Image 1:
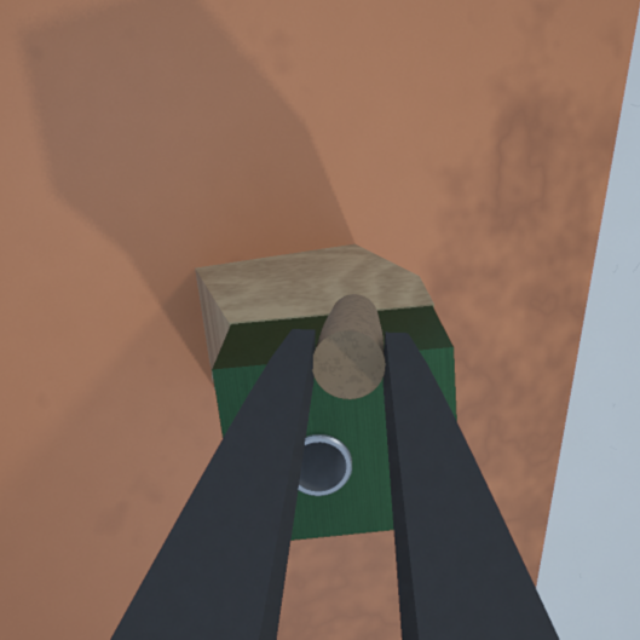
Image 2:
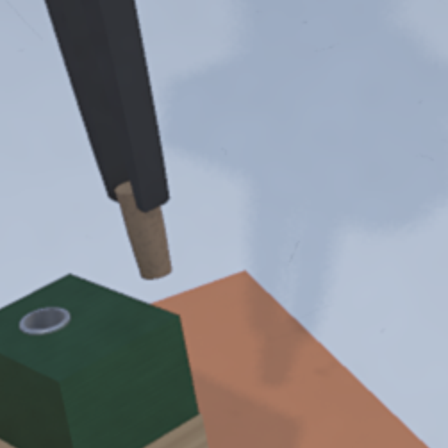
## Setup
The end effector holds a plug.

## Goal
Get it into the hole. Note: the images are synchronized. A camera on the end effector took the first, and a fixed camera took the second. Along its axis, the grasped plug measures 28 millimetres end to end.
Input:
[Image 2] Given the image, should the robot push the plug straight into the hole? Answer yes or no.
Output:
No. Swing the plug's rear end 4° toward the camera, pivoting on its tip. Move the plug 35.9 mm left and 10.7 mm toward the camera. Then slide it straight in.

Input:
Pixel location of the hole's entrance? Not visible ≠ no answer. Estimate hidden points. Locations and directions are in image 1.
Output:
[318, 467]

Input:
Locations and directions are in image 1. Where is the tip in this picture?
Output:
[354, 316]

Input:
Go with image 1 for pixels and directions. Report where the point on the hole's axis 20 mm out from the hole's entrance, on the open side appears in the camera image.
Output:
[317, 517]

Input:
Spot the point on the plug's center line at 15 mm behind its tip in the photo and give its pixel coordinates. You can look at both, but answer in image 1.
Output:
[351, 340]

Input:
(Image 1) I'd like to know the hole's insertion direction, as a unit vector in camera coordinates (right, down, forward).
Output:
[-0.06, -0.29, 0.95]

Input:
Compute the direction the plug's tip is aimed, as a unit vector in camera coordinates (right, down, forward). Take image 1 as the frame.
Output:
[0.02, -0.29, 0.96]

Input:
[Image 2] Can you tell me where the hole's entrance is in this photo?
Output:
[44, 319]

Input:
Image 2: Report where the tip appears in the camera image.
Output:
[156, 273]

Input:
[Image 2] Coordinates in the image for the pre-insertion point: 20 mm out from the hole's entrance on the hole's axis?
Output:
[30, 257]

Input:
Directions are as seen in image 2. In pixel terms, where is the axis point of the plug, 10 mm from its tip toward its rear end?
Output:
[149, 242]

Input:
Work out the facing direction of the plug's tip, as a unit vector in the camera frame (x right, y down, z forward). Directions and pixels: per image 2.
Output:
[0.24, 0.96, 0.15]

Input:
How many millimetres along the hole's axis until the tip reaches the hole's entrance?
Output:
2.4 mm

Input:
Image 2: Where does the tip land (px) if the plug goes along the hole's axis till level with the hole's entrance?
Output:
[157, 280]

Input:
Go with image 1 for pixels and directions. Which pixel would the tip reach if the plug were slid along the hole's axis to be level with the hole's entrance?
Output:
[353, 313]
